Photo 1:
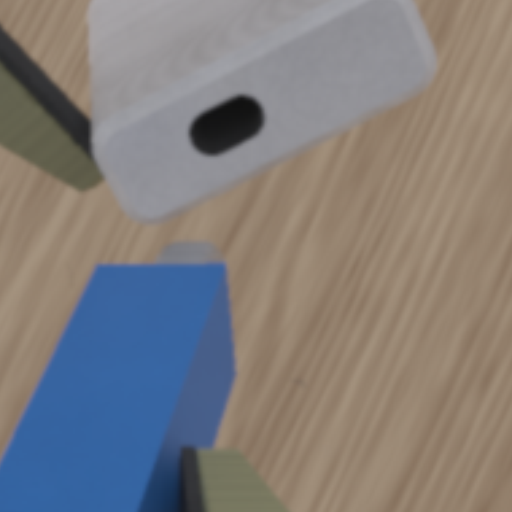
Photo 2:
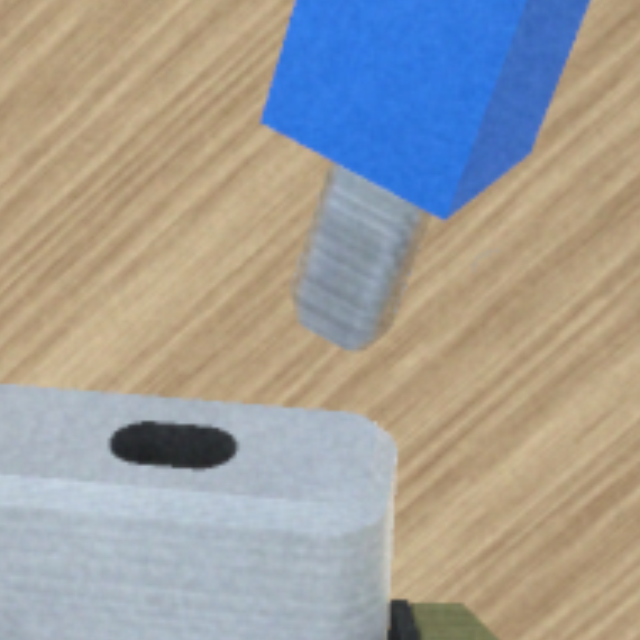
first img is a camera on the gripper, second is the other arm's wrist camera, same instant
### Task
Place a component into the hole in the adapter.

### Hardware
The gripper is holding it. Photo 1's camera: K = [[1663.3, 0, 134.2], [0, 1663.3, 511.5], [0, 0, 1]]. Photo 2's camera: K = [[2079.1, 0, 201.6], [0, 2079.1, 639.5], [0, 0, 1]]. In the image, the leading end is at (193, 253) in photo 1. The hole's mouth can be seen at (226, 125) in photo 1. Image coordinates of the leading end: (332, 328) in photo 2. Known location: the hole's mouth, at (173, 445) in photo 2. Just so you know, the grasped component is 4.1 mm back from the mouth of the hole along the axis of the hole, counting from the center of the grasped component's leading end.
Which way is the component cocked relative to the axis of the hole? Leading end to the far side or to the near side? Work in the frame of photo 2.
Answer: Far side
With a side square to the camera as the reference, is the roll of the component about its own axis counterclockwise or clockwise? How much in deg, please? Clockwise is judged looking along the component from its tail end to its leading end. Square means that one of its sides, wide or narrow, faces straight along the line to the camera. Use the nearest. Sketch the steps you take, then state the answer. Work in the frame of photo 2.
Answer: Across its leading end, its midline runs from (298, 308) to (368, 348)
Square to the camera, that would run from (293, 314) to (372, 341)
So it's rolled about 19° clockwise
Answer: Clockwise, 19°
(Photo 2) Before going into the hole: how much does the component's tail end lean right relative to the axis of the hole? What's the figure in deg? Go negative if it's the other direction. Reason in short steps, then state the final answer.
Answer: Leading end at (332, 328)
20 mm back along its center line: (419, 74)
If it were straight, that would be at (340, 57)
The difference has a component of 79.0 px right
At about 15.58 px/mm, that's 79.0 / 15.58 = 5.1 mm
Its tail end leans asin(5.1 / 20) = 15° that way, so its leading end points left
Answer: +15
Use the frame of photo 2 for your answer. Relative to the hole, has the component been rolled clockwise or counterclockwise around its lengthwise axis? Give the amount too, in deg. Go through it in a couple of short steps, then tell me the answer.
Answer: Across its leading end, its midline runs from (298, 308) to (368, 348)
Matched to the hole, that would run from (293, 315) to (372, 340)
So it's rolled about 21° clockwise
Answer: Clockwise, 21°
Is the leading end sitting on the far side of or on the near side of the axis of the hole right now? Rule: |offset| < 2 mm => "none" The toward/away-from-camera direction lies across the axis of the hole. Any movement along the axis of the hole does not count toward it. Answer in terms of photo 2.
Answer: Far side
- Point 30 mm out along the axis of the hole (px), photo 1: (252, 221)
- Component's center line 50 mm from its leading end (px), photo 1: (92, 507)
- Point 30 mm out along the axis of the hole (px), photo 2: (160, 22)
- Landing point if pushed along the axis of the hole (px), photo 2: (331, 377)
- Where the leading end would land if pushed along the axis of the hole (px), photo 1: (191, 240)
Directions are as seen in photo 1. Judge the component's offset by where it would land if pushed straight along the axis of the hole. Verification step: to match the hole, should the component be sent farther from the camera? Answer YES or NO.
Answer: NO
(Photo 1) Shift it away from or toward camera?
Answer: Toward
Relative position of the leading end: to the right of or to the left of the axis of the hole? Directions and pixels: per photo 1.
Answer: Left
